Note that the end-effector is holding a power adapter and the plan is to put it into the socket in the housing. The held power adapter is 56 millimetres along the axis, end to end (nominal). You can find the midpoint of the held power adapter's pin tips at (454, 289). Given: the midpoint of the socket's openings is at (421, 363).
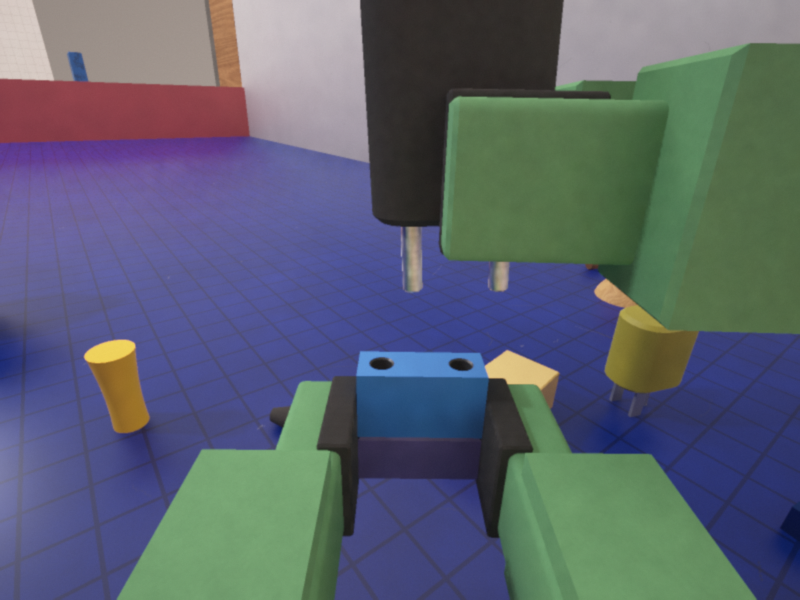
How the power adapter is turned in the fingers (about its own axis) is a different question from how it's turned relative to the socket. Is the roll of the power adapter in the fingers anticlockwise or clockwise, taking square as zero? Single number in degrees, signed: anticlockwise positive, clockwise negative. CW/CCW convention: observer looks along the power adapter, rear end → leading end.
-2
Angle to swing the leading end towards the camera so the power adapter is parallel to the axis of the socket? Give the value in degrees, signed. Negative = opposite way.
0
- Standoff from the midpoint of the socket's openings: 18.9 mm
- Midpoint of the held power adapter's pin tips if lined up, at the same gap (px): (424, 290)
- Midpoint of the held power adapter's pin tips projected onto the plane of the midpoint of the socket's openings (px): (449, 362)
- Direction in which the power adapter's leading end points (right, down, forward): [0.03, 0.92, 0.39]
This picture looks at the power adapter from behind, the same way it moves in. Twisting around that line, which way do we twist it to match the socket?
Counterclockwise.
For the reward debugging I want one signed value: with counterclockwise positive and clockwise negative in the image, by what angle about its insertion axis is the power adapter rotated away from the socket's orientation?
-4°
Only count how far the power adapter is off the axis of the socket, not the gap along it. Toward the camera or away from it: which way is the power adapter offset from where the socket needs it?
Away
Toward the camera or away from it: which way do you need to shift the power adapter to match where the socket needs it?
Toward
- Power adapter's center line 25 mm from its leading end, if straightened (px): (463, 174)
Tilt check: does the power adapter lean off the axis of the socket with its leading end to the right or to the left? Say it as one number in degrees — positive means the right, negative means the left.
3
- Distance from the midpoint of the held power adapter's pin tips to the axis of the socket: 6.9 mm
